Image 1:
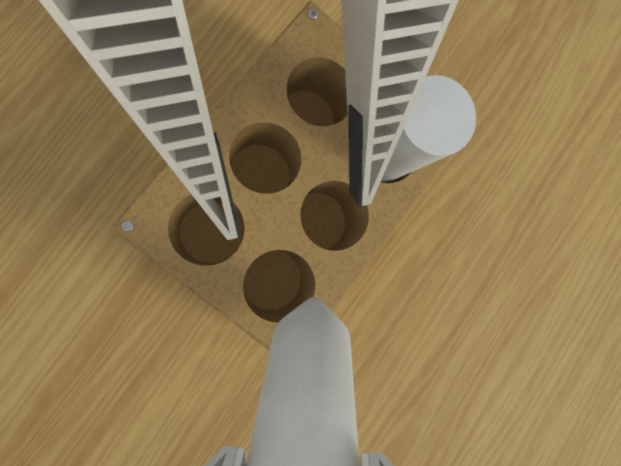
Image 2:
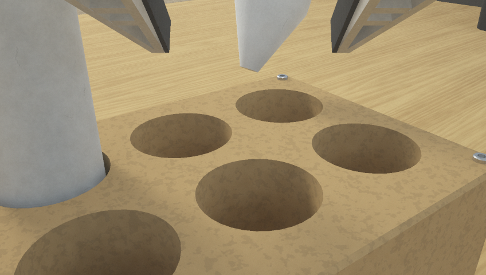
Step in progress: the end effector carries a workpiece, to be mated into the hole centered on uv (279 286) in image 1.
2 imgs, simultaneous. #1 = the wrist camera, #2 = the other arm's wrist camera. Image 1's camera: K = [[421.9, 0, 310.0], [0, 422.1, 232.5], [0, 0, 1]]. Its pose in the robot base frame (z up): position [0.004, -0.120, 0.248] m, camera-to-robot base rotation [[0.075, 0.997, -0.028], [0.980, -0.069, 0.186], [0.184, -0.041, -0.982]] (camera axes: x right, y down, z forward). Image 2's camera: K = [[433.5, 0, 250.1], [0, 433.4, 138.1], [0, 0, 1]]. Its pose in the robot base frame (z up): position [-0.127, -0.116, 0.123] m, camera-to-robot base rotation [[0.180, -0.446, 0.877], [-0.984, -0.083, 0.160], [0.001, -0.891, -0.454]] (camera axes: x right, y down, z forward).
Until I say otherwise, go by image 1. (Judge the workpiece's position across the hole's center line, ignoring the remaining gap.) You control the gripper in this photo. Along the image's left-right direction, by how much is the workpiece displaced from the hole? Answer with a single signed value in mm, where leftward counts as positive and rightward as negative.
-13.5 mm
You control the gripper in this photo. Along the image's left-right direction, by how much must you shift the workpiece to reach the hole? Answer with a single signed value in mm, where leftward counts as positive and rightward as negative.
+13.5 mm
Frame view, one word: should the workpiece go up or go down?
up
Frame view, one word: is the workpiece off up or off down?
down
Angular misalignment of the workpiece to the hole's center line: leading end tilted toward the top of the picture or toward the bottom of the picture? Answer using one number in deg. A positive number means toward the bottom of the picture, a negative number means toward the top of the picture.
-24.4
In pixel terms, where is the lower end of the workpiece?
[313, 304]
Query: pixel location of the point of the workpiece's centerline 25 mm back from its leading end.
[311, 340]
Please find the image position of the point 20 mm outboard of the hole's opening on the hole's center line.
[285, 290]
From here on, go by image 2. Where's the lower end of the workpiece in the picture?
[249, 69]
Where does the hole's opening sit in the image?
[279, 104]
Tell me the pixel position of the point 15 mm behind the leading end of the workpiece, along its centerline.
[261, 31]
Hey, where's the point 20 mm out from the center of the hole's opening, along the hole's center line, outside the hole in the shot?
[280, 51]
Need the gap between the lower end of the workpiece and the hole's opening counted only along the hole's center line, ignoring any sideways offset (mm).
10.1 mm
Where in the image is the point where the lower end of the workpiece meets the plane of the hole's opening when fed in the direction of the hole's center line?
[249, 94]
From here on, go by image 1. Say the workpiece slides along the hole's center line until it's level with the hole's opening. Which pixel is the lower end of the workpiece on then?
[309, 301]
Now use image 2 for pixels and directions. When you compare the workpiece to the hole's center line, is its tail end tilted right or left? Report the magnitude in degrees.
Right, 17.2°
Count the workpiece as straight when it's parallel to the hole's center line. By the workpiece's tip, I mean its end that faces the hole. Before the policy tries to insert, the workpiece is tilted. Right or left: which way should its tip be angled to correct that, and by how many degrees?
Right, 17.2 degrees
